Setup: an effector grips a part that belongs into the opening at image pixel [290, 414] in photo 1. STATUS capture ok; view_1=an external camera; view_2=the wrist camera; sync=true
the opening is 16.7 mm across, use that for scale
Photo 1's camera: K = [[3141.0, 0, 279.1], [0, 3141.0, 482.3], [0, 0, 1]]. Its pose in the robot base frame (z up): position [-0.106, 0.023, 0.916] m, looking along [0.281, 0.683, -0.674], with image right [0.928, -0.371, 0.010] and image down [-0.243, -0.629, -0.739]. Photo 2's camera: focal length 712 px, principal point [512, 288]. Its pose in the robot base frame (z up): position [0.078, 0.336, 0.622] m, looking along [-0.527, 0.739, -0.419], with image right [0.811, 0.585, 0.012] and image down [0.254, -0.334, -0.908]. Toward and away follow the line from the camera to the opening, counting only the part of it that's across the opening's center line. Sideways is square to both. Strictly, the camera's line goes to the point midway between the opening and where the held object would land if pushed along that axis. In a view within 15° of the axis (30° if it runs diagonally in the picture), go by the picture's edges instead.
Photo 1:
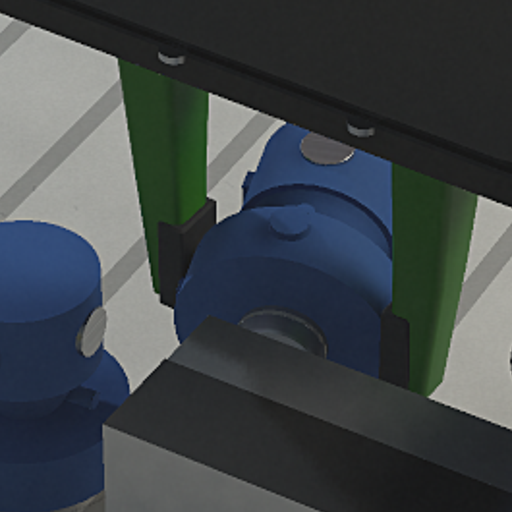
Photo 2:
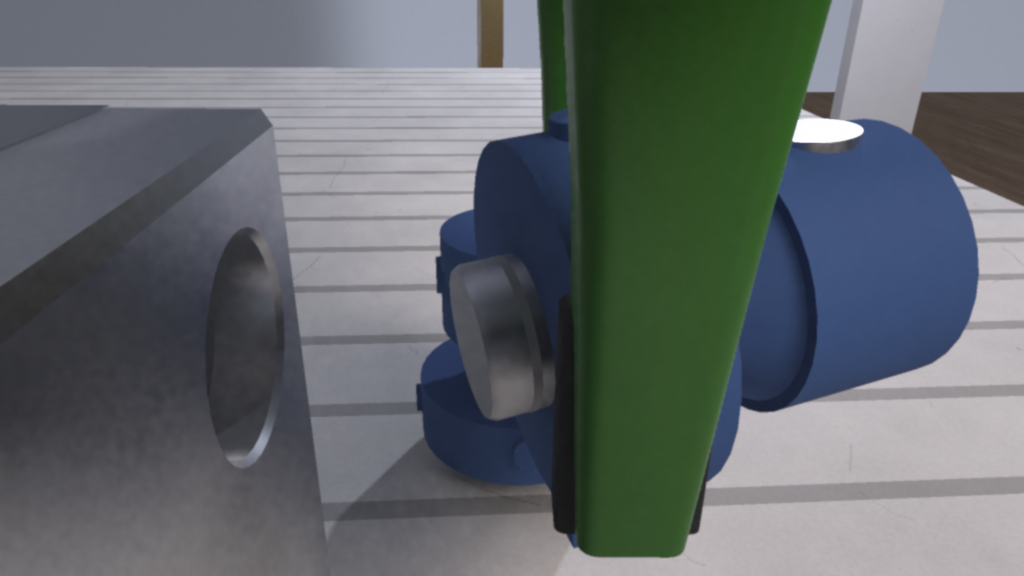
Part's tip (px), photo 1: [273, 364]
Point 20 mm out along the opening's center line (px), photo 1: [353, 343]
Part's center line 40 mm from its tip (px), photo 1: [333, 198]
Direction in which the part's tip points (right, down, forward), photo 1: [-0.25, 0.73, -0.64]
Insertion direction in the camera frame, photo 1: [-0.50, 0.58, -0.64]
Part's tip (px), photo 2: [469, 344]
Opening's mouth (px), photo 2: [251, 346]
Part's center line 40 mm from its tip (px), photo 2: [823, 257]
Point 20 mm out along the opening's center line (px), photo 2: [517, 343]
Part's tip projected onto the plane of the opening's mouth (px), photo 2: [299, 345]
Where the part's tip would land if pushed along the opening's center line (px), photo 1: [222, 421]

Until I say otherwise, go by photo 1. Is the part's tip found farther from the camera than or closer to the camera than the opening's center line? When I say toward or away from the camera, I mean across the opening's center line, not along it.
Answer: Farther

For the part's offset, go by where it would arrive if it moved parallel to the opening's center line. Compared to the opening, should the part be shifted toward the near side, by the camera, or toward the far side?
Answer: Toward the near side, 12.1 mm.

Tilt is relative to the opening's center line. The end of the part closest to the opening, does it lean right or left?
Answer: It leans right.

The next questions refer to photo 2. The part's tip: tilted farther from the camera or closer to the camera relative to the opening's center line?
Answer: Closer

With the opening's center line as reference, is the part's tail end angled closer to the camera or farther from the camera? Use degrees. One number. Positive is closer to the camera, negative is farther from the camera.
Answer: -10
